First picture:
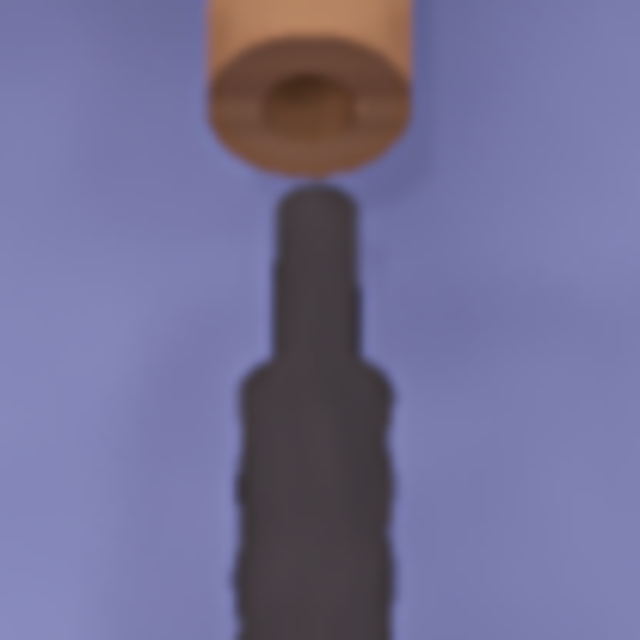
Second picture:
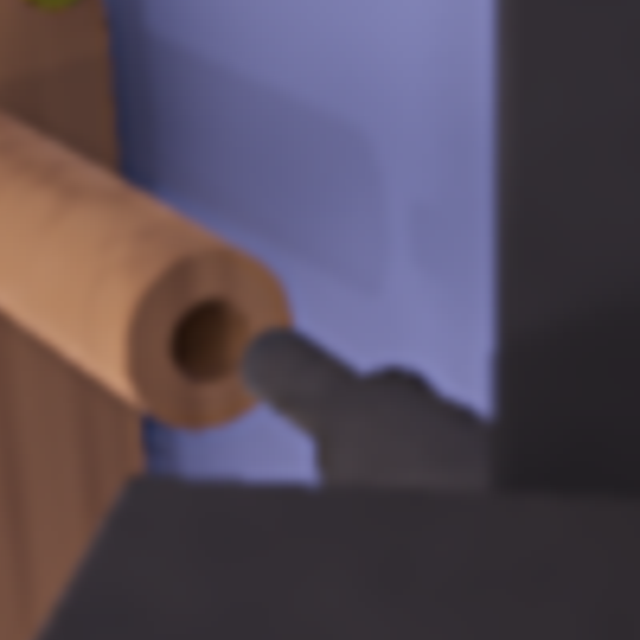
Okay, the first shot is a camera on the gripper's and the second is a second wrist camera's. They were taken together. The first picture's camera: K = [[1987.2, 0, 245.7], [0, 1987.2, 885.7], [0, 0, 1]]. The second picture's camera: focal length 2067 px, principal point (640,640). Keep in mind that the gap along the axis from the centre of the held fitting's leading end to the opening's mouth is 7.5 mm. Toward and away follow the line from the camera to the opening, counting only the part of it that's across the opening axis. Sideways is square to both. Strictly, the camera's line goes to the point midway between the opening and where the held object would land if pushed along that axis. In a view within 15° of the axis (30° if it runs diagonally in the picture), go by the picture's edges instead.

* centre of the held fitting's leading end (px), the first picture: (317,211)
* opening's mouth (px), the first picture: (308,109)
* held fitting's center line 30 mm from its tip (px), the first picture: (314,602)
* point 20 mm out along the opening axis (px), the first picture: (307,361)
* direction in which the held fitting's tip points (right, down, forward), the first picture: [0.02, -0.92, 0.38]
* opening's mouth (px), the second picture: (211,341)
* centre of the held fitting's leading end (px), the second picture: (275,363)
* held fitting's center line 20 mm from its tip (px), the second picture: (419,465)
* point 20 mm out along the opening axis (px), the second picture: (356,434)
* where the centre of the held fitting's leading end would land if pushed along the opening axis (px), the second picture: (224,330)
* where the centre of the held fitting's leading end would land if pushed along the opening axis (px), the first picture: (317,121)

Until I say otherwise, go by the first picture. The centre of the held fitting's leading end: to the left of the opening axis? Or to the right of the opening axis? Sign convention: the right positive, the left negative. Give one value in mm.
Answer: +0.6

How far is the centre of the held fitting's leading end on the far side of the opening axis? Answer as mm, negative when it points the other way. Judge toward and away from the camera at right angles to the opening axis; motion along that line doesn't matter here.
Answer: +1.1

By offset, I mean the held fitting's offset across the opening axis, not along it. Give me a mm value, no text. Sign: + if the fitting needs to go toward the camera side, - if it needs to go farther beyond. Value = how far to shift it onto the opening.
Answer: 1.1

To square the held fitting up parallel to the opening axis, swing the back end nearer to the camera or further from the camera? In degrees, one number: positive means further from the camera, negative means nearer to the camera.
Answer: +2.7
